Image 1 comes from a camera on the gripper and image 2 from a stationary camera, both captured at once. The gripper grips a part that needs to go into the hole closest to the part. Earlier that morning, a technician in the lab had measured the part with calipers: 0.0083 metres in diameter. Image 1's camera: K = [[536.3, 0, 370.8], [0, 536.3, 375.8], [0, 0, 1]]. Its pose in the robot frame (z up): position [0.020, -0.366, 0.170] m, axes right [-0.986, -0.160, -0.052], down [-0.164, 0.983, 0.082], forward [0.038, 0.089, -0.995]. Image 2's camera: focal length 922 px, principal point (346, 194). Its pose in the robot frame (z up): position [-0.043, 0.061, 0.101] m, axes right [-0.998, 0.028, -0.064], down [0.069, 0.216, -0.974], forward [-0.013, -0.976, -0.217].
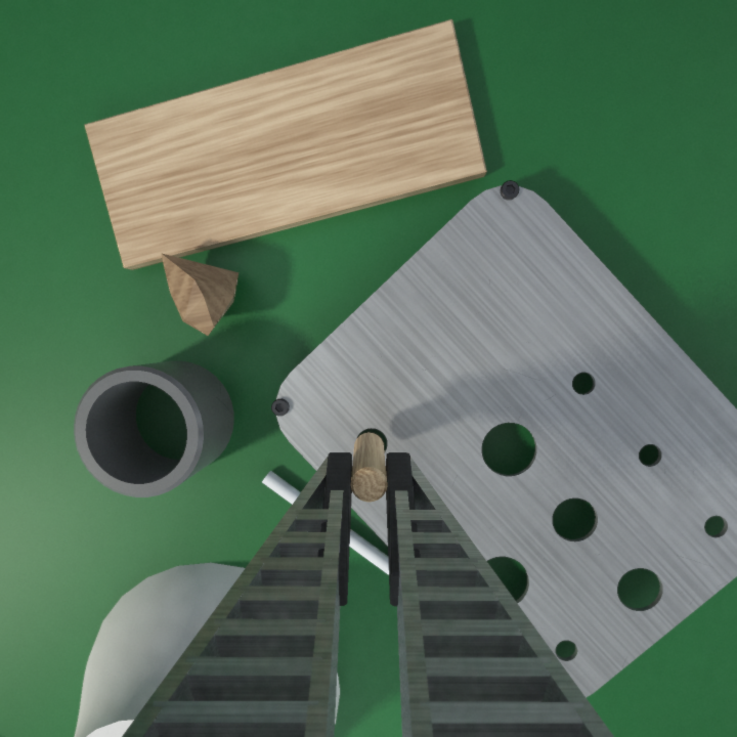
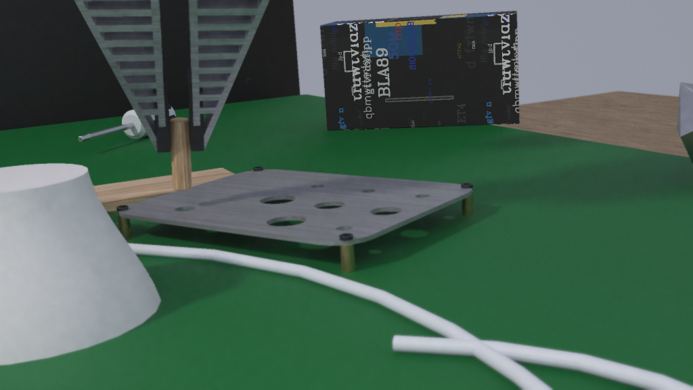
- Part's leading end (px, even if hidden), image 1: (368, 446)
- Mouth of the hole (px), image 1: (371, 443)
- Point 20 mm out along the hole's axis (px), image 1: (367, 459)
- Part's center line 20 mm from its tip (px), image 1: (369, 469)
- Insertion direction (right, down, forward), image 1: [0.05, -0.08, 1.00]
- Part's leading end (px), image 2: (182, 188)
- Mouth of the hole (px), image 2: (185, 208)
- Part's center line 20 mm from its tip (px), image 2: (180, 143)
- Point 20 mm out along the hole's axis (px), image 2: (180, 163)
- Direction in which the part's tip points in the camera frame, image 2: [-0.01, 0.96, 0.28]
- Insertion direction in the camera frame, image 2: [0.06, 0.97, 0.22]
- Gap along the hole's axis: 9 mm
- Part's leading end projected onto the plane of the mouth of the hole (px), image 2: (184, 208)
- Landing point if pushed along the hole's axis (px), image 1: (370, 440)
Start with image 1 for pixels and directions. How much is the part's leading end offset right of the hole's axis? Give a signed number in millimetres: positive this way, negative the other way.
0
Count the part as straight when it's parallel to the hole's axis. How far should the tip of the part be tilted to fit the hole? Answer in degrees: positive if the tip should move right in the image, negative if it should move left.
+3°
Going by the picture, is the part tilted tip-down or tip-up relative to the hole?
tip-up
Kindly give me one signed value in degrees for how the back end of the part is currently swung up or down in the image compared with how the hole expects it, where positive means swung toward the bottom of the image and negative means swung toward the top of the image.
+4°
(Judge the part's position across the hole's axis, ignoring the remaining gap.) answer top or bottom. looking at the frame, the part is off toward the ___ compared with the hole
top
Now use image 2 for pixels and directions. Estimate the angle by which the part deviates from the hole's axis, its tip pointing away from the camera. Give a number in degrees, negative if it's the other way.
4
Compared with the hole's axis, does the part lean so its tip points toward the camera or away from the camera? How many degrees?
4 degrees away
